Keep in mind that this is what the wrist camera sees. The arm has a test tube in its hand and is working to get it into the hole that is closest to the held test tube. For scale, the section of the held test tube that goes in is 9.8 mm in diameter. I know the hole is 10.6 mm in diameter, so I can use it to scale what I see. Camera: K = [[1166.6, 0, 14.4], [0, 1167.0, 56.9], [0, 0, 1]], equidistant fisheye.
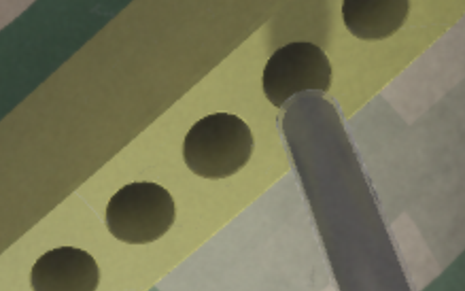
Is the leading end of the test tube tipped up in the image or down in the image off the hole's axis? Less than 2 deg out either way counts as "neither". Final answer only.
Up
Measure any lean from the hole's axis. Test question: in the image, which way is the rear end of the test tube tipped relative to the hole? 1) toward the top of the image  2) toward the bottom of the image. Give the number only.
2
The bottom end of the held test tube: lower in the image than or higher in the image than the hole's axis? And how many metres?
Lower, 0.0039 m
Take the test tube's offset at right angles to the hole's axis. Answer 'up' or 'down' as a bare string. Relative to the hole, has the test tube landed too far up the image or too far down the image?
down
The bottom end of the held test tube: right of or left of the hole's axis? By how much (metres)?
Right, 0.0005 m
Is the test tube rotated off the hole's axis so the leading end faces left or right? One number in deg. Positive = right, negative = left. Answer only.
0
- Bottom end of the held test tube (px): (306, 113)
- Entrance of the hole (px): (297, 76)
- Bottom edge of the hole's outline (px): (294, 109)
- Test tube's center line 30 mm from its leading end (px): (363, 260)
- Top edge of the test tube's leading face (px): (311, 89)
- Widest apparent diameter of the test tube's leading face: 60 px
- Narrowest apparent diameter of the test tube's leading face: 44 px
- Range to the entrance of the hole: 17.3 cm
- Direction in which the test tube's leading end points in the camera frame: [-0.06, -0.59, 0.81]
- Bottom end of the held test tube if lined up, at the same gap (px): (306, 88)
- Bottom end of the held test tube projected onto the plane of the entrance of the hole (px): (298, 100)
